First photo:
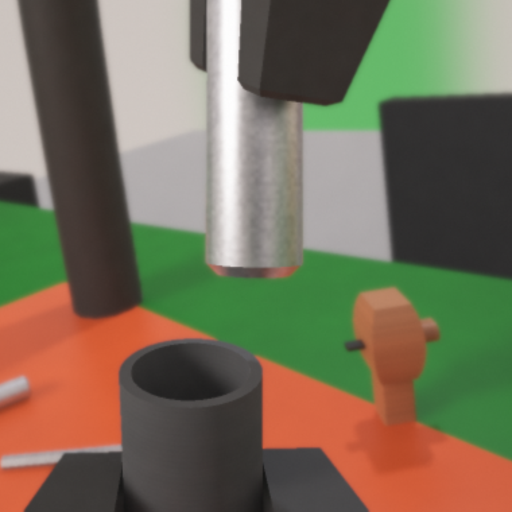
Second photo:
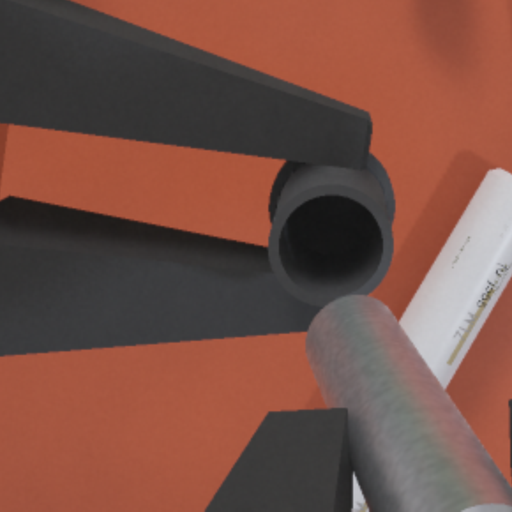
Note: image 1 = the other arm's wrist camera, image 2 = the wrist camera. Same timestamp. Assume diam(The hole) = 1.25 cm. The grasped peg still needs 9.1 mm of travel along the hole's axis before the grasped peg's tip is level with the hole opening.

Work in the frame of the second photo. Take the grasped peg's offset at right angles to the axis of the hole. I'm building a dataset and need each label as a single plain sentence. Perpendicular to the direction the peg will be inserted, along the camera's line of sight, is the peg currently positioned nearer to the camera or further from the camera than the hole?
It is positioned further from the camera.
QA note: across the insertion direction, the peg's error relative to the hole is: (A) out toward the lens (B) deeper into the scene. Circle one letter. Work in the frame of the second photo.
B
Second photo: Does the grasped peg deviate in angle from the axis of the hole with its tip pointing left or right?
left
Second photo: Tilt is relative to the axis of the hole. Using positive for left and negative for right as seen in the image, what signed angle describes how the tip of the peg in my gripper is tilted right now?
13°
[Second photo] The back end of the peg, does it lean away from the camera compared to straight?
Yes
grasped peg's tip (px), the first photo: (253, 273)
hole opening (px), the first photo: (190, 369)
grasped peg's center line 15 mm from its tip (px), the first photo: (254, 133)
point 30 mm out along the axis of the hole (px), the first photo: (184, 79)
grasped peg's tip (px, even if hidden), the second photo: (349, 335)
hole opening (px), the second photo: (331, 246)
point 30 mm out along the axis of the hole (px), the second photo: (328, 345)
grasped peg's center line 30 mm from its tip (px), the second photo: (440, 504)
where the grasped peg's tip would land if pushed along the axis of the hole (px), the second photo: (348, 306)
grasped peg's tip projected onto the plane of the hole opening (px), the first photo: (253, 353)
